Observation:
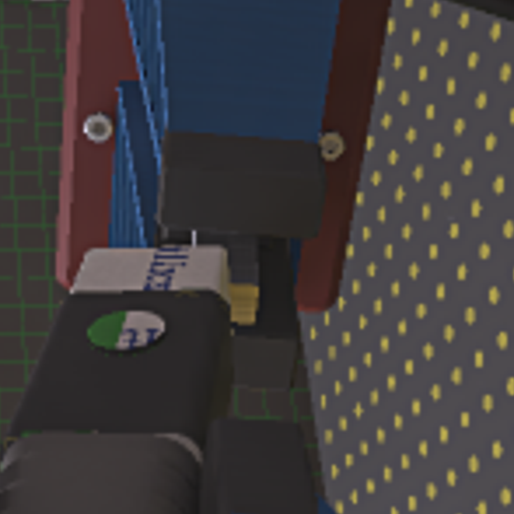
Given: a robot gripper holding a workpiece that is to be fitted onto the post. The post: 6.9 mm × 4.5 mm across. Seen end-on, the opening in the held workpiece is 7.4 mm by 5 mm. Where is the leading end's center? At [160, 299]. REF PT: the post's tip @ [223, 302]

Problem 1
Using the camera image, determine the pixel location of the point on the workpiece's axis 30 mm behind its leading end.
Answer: [113, 460]
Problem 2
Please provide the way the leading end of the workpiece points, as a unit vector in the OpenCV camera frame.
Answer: [0.20, -0.52, 0.83]
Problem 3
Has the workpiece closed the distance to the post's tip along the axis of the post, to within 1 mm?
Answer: yes
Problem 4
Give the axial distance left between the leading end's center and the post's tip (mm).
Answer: 0.9 mm
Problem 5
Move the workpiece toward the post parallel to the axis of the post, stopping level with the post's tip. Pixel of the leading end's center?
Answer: [160, 295]
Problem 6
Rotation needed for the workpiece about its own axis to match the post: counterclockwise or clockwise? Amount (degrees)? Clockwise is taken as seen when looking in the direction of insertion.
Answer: clockwise, 9°
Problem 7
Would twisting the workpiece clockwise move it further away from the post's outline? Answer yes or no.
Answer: No
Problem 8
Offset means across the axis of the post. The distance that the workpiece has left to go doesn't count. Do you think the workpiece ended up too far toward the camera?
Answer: Yes
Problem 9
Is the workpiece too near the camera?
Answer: Yes
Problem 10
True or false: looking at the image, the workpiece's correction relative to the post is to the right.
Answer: True
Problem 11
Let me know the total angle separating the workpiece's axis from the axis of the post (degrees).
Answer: 6°
